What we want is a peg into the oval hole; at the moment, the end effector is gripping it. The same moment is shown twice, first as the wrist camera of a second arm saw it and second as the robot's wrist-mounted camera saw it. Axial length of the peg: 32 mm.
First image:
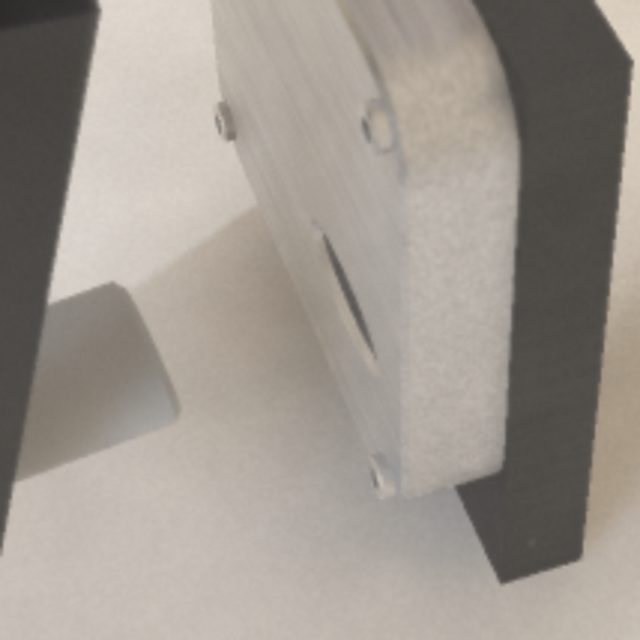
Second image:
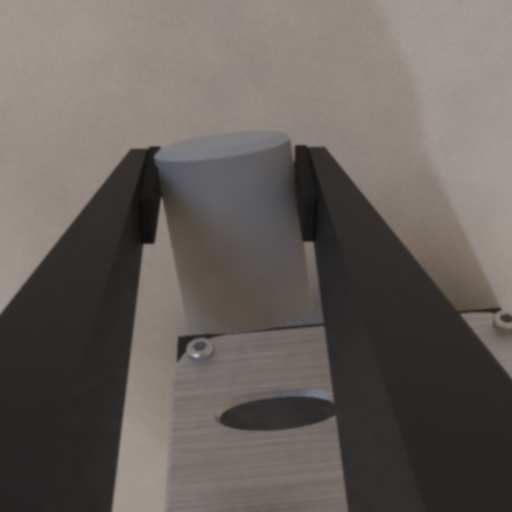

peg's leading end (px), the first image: [152, 347]
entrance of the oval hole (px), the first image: [344, 296]
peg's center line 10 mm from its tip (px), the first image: [67, 378]
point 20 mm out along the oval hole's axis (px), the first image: [178, 344]
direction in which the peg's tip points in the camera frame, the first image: [0.93, -0.33, 0.18]
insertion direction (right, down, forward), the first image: [0.95, -0.27, 0.15]
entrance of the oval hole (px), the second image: [278, 408]
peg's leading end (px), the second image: [250, 321]
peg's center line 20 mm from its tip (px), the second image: [233, 213]
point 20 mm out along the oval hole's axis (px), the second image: [272, 316]
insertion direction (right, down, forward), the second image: [0.06, 0.94, 0.35]
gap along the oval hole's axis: 24 mm
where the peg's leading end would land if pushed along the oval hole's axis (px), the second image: [259, 434]
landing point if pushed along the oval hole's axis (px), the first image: [354, 289]
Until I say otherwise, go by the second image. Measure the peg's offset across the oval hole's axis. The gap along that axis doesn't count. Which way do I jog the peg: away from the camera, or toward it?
away
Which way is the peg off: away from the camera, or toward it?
toward
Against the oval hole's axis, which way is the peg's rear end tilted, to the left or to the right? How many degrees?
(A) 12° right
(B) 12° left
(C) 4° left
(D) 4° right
C
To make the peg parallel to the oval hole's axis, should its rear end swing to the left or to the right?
right
